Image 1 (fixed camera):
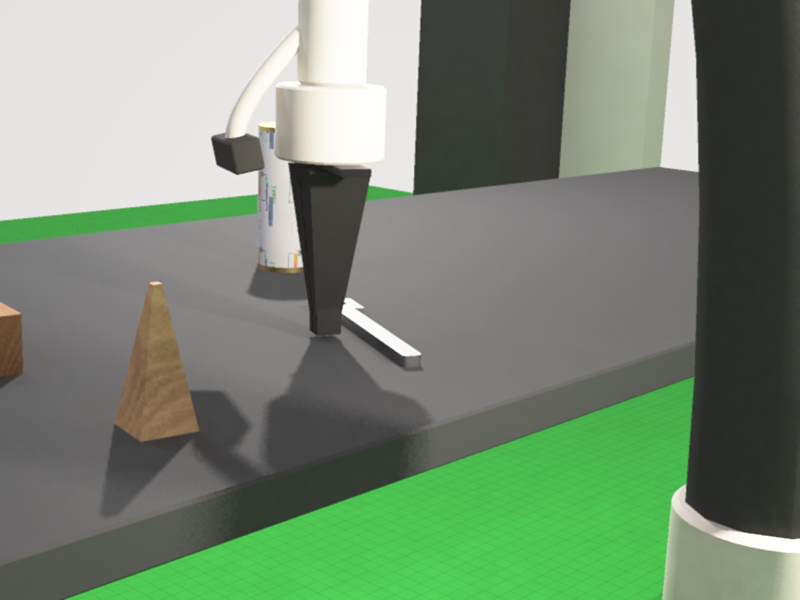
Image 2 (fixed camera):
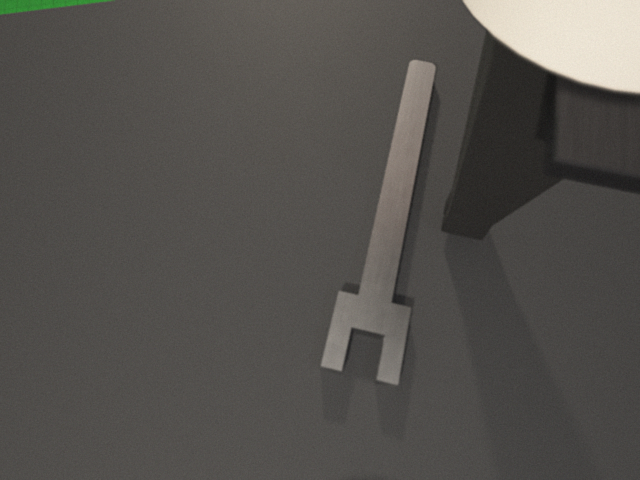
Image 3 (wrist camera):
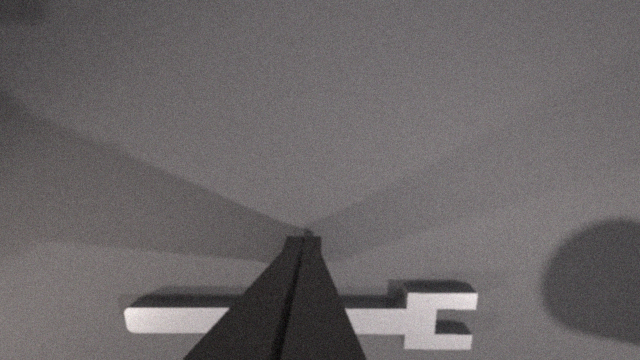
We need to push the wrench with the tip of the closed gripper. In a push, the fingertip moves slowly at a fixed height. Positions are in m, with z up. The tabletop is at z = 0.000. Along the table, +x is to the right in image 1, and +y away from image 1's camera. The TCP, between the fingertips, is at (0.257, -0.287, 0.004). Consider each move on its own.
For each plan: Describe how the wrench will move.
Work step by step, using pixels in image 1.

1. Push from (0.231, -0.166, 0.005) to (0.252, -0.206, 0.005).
Center of mass: (365, 327)
Path: (302, 294) to (324, 306)
The line of the push goes through the center of mass.
That leaves almost no lever to turn it.
Answer: It slides along with almost no turn.

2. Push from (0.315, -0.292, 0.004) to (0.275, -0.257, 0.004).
Center of mass: (365, 327)
Path: (402, 336) to (350, 323)
Looking along the push, its line passes 0.002 m right of the center of mass.
That leaves almost no lever to turn it.
Answer: It slides along with almost no turn.

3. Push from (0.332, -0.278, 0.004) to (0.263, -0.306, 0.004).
Center of mass: (365, 327)
Path: (424, 332) to (331, 338)
Looking along the push, its line passes 0.024 m left of the center of mass.
Pushing on the left turns it clockwise.
Answer: It slides, and turns clockwise by about 35° (seen from above).

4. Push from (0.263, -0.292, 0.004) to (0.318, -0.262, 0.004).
Center of mass: (365, 327)
Path: (332, 333) to (406, 326)
Looking along the push, its line passes 0.007 m right of the center of mass.
Pushing on the right turns it counterclockwise.
Answer: It slides, and turns counterclockwise by about 20° (seen from above).

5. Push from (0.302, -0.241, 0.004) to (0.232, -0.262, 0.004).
Center of mass: (365, 327)
Path: (384, 319) to (294, 322)
Looking along the push, its line passes 0.024 m right of the center of mass.
Pushing on the right turns it counterclockwise.
Answer: It slides, and turns counterclockwise by about 35° (seen from above).

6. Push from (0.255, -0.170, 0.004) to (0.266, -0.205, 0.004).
Center of mass: (365, 327)
Path: (330, 296) to (341, 306)
The line of the push goes through the center of mass.
That leaves almost no lever to turn it.
Answer: It slides along with almost no turn.

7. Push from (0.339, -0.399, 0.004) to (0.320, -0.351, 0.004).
Center of mass: (365, 327)
Path: (438, 379) to (408, 358)
The line of the push goes through the center of mass.
That leaves almost no lever to turn it.
Answer: It slides along with almost no turn.

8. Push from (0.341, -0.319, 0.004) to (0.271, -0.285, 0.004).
Center of mass: (365, 327)
Path: (437, 347) to (343, 331)
Looking along the push, its line passes 0.020 m left of the center of mass.
Pushing on the left turns it clockwise.
Answer: It slides, and turns clockwise by about 30° (seen from above).
